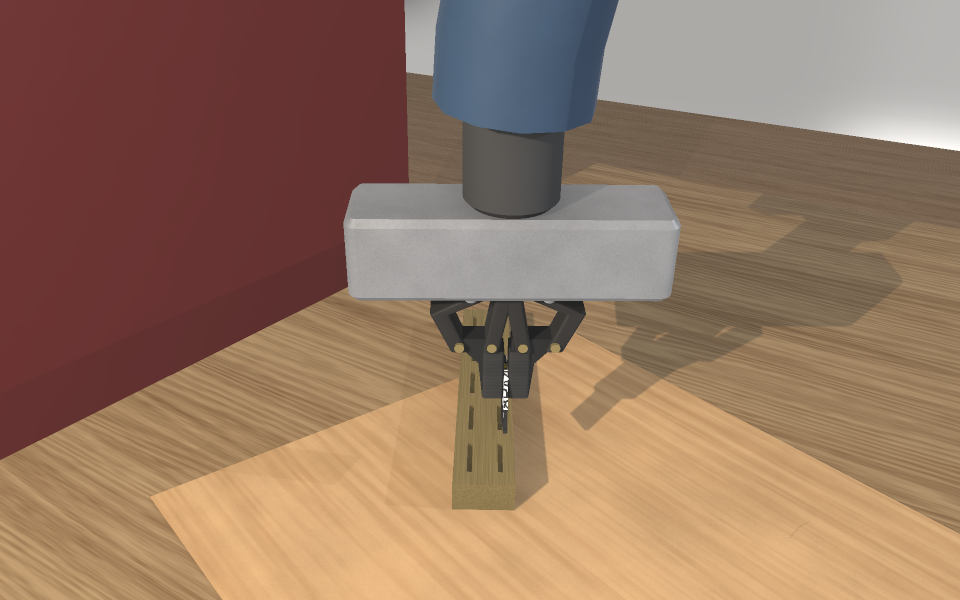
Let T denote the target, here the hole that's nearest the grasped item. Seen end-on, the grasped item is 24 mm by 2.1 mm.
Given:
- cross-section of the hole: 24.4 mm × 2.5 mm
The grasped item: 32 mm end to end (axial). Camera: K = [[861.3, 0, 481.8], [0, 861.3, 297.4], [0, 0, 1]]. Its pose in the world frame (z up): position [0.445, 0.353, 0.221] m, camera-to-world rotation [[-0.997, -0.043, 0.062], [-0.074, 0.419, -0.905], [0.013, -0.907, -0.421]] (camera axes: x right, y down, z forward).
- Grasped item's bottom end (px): (504, 423)
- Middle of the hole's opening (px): (500, 457)
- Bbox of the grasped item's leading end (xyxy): [500, 414, 507, 433]
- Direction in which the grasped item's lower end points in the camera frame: [-0.01, 0.97, 0.25]
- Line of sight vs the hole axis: 54.6°
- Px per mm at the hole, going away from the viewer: 1.2
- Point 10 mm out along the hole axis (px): (500, 441)
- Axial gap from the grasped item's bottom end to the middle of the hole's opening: 20.7 mm
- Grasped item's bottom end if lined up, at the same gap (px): (501, 423)

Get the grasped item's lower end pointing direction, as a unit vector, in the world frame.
[-0.02, 0.18, -0.98]

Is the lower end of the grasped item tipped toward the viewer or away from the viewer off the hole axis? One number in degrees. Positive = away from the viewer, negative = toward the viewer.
-10.7

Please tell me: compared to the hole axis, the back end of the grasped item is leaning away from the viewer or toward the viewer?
Away

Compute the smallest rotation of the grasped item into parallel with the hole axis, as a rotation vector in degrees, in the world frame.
[-11, -1, 0]

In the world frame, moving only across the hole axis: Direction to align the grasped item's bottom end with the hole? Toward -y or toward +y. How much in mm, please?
-y, 0.6 mm

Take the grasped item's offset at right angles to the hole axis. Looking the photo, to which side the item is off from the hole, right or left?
Right

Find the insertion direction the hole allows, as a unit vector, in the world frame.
[0.00, 0.00, -1.00]
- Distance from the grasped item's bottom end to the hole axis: 1.6 mm
